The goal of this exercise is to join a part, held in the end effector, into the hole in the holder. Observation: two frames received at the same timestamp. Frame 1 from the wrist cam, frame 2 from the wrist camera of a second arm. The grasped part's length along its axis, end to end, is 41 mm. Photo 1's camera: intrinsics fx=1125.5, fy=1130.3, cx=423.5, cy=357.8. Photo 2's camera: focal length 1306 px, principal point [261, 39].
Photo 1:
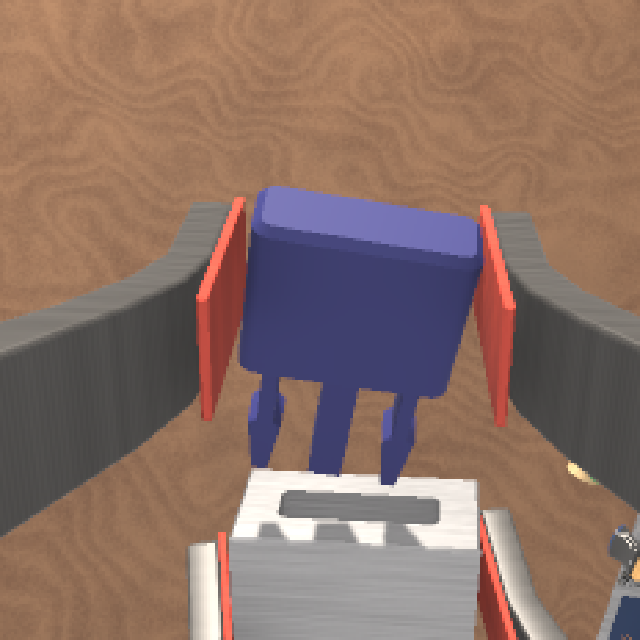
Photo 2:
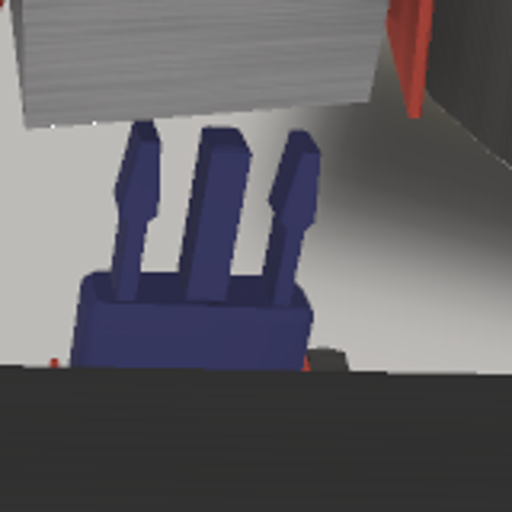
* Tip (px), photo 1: [325, 459]
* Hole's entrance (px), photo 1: [359, 507]
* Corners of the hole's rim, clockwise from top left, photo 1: [283, 489], [440, 497], [439, 525], [276, 517]
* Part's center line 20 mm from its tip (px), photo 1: [345, 355]
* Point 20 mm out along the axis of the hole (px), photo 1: [362, 378]
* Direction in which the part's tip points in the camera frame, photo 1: [-0.18, 0.69, 0.70]
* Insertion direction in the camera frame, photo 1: [-0.04, 0.90, 0.43]
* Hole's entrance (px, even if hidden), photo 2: [185, 56]
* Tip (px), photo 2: [227, 136]
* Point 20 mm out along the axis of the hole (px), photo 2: [173, 192]
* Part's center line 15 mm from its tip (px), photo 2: [204, 261]
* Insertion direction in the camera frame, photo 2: [0.10, -0.76, -0.64]
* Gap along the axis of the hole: 9 mm
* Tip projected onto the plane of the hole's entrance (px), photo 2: [235, 71]
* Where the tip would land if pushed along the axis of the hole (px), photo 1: [324, 516]

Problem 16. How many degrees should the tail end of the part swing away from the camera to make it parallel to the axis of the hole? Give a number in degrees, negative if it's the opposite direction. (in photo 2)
21.2

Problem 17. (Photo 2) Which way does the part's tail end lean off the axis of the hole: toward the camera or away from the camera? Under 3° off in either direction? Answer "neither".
Toward

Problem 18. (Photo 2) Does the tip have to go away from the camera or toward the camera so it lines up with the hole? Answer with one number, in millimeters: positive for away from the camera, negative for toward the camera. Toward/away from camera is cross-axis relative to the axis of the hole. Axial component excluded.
1

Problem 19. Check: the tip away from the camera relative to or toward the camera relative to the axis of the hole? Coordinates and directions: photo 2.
Toward

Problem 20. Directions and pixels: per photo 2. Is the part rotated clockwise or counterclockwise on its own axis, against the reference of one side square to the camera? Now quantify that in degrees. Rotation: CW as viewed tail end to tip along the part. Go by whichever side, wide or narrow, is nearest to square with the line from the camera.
15.7° clockwise

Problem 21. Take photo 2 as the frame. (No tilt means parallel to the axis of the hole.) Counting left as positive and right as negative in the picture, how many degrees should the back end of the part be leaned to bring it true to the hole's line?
-3.7°

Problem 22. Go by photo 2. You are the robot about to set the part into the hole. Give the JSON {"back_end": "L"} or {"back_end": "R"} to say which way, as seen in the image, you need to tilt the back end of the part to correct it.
{"back_end": "R"}

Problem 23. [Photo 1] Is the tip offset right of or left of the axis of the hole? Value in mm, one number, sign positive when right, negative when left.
-5

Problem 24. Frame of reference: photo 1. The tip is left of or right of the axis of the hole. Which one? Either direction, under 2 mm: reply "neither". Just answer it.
Left
